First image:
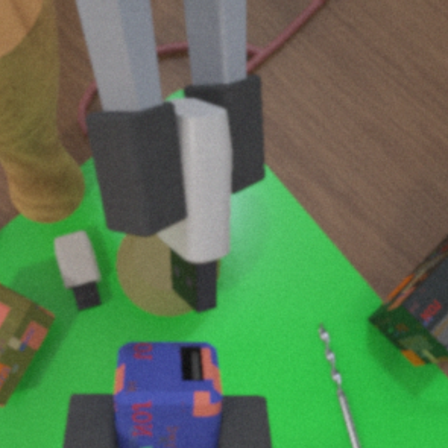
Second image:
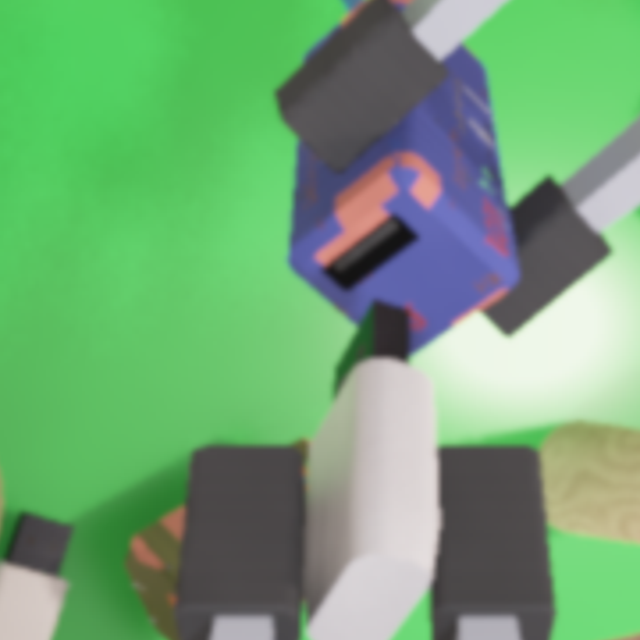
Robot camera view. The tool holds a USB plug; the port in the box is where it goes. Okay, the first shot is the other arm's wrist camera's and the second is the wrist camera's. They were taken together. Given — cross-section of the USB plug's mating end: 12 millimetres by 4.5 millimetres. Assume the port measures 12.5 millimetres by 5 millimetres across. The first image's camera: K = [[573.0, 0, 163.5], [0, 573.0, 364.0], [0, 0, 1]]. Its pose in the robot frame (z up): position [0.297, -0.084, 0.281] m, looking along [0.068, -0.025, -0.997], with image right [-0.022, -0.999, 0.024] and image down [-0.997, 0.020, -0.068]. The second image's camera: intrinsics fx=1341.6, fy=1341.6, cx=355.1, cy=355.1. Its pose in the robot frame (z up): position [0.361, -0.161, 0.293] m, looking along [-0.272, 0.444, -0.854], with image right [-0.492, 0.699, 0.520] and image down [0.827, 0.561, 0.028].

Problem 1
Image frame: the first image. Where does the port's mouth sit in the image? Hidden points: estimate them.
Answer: (191, 363)
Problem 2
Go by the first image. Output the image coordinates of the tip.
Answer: (193, 299)
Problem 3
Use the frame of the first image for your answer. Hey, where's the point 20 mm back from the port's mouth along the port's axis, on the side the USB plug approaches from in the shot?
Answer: (194, 285)
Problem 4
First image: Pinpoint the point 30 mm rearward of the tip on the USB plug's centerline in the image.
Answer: (190, 147)
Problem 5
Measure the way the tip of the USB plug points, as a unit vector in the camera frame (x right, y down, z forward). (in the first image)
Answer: [0.05, 0.81, 0.58]
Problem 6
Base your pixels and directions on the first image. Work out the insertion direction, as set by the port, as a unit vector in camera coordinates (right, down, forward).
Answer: [0.00, 0.78, 0.63]
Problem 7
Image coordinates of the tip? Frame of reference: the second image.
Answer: (371, 339)
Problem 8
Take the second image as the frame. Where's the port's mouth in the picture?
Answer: (369, 253)
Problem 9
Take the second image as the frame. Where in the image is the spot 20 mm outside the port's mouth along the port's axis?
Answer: (370, 355)
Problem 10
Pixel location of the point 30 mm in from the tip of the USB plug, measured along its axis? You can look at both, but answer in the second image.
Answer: (368, 550)
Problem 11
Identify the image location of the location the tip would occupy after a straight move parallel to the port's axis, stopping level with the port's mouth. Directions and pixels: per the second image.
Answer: (370, 254)
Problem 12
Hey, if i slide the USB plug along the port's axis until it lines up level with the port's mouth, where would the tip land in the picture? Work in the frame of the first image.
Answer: (191, 363)
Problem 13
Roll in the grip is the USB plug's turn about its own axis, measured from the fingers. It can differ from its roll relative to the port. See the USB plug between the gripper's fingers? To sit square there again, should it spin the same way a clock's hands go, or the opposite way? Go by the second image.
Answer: It should spin the opposite way to a clock's hands, by 23°.
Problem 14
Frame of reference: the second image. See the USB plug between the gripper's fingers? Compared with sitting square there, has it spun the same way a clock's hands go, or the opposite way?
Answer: It has spun the same way as a clock's hands, by 23°.
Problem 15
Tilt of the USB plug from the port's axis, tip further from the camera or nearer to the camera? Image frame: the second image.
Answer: Nearer
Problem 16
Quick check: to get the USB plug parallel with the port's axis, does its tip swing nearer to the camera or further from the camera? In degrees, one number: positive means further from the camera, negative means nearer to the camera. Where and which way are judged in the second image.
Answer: 5
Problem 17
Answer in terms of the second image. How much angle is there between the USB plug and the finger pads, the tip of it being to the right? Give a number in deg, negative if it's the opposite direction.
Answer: 1
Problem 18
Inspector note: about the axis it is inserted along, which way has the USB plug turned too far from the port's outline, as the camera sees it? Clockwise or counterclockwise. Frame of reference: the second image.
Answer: counterclockwise
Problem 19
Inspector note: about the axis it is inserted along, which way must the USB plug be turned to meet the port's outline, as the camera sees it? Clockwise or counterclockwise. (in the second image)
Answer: clockwise
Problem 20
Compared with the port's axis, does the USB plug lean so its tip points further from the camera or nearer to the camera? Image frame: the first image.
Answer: Nearer
